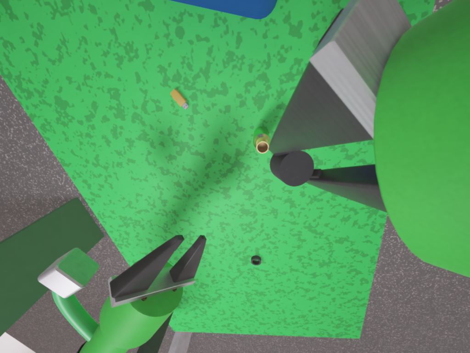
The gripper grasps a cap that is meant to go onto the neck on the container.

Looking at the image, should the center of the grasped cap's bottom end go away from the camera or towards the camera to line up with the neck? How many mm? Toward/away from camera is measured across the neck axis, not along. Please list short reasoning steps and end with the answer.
Leading end at (284, 163), neck at (262, 147)
Gap along the axis ≈ 85.2 mm
Pushed straight on, it lands at (273, 133)
Its miss has a component of 10.4 px towards the camera
Scale that way ≈ 0.87 px/mm
Offset = 10.4 / 0.87 = 12.0 mm
So: Away, 12.0 mm

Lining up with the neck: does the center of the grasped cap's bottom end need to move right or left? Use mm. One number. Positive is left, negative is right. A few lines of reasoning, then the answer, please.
Leading end at (284, 163), neck at (262, 147)
Gap along the axis ≈ 85.2 mm
Pushed straight on, it lands at (273, 133)
Its miss has a component of 13.5 px right
Scale that way ≈ 0.92 px/mm
Offset = 13.5 / 0.92 = 14.7 mm
So: 14.7

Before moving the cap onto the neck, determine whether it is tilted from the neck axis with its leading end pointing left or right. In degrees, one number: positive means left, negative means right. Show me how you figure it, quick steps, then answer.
Leading end at (284, 163)
10 mm back along its center line: (291, 166)
If it were straight, that would be at (287, 169)
The difference has a component of 5.1 px right
At about 1.74 px/mm, that's 5.1 / 1.74 = 2.9 mm
Its tail end leans asin(2.9 / 10) = 17° that way, so its leading end points left
So: 17
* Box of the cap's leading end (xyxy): [269, 147, 299, 178]
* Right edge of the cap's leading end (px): (299, 158)
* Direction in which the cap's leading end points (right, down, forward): [-0.14, -0.27, 0.95]
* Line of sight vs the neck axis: 17°
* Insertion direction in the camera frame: [0.11, -0.45, 0.89]
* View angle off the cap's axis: 27°
